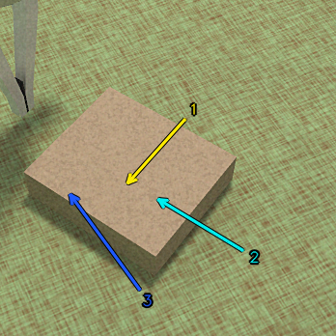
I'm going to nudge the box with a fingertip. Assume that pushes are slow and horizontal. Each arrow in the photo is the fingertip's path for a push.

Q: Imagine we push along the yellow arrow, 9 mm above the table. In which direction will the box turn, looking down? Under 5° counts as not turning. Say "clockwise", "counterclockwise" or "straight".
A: straight
